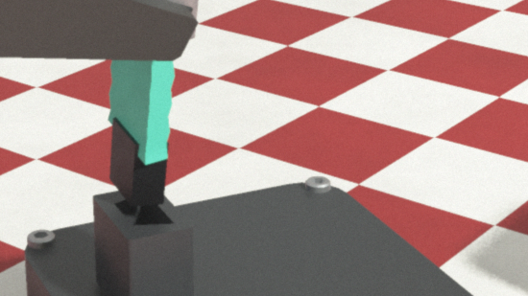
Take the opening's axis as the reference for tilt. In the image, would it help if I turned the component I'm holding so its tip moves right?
Yes
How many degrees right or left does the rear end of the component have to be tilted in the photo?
4.4° left.
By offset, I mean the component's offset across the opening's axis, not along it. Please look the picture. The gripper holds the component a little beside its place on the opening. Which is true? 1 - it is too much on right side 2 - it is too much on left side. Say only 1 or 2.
2
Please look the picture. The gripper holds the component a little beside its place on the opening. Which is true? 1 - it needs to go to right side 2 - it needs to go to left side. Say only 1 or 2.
1
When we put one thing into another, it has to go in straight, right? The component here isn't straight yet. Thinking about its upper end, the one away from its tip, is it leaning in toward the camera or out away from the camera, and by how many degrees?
In toward the camera, 13.9 degrees.
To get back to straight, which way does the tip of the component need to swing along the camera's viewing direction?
Toward the camera
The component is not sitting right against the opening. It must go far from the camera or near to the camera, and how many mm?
Near to the camera, by 6 mm.
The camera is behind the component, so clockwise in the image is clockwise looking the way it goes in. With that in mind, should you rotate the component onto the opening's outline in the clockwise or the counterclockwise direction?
Rotate it in the clockwise direction.
